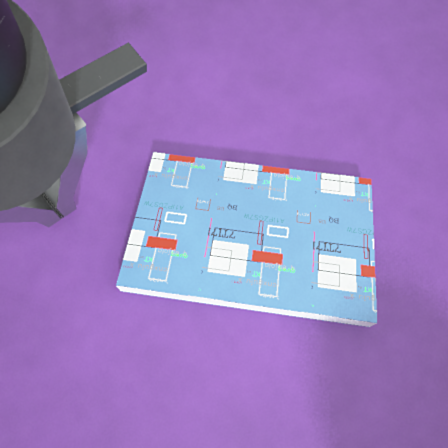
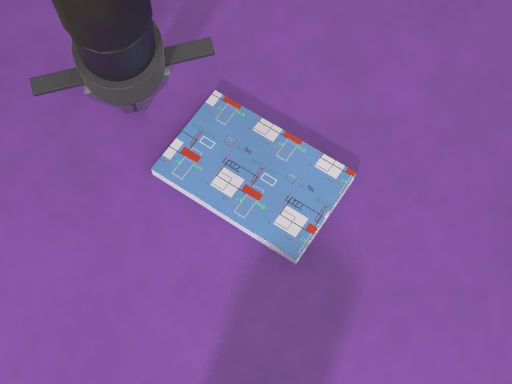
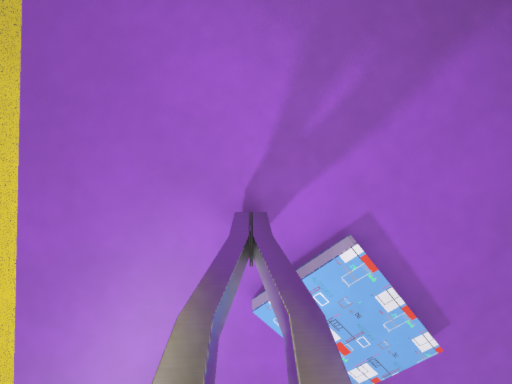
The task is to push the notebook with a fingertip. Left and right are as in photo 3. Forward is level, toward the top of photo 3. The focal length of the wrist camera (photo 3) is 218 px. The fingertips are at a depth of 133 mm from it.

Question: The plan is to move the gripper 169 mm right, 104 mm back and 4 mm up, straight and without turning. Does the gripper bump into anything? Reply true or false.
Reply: true

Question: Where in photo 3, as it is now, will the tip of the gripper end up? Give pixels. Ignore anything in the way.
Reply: (468, 341)
